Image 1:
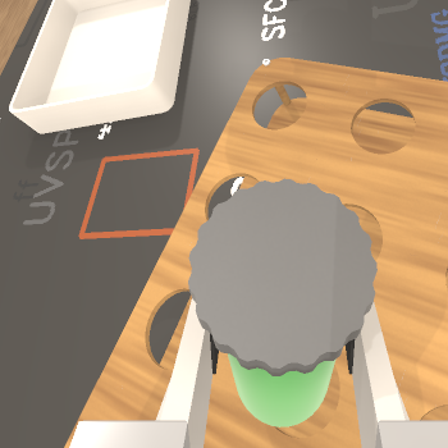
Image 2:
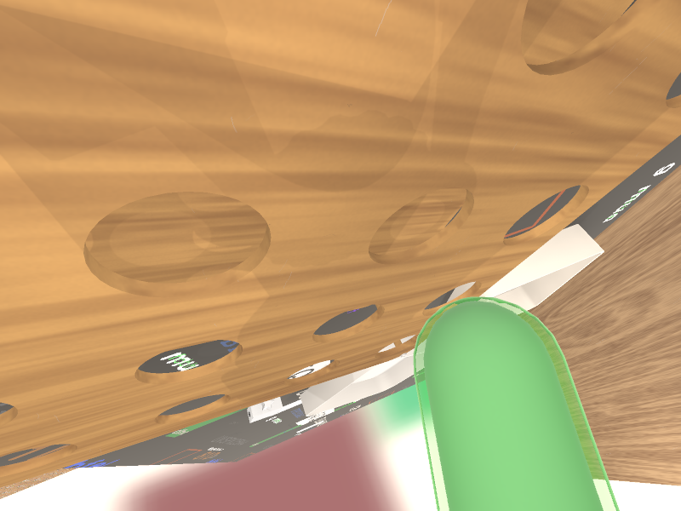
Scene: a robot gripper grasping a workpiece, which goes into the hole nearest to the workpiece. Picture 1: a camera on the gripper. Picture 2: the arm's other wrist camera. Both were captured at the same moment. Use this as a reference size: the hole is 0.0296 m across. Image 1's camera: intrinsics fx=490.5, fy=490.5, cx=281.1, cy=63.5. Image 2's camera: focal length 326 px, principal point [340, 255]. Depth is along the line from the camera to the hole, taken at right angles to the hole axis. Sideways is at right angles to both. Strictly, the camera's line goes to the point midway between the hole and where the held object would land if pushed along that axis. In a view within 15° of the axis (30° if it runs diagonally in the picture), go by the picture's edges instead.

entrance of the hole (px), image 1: [299, 386]
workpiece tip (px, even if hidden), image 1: [282, 380]
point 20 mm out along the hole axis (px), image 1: [283, 379]
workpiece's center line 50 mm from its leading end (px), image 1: [282, 330]
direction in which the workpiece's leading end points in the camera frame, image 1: [0.00, 0.71, 0.71]
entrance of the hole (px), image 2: [421, 230]
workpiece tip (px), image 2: [467, 300]
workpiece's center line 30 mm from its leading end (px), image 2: [506, 455]
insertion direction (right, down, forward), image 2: [-0.36, -0.79, 0.49]
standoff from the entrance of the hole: 21.1 mm
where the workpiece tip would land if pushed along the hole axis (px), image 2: [421, 229]
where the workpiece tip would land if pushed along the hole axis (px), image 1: [299, 387]

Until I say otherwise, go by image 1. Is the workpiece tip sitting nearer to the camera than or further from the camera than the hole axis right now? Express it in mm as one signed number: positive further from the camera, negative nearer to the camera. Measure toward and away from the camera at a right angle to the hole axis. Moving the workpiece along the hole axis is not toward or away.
-0.1

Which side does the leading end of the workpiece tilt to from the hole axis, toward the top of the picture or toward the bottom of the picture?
down

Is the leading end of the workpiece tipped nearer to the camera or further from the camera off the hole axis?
further

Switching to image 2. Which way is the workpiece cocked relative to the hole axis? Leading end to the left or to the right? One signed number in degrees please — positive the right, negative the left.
18

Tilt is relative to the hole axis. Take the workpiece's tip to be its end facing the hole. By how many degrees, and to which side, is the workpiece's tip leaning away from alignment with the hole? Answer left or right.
18 degrees, right
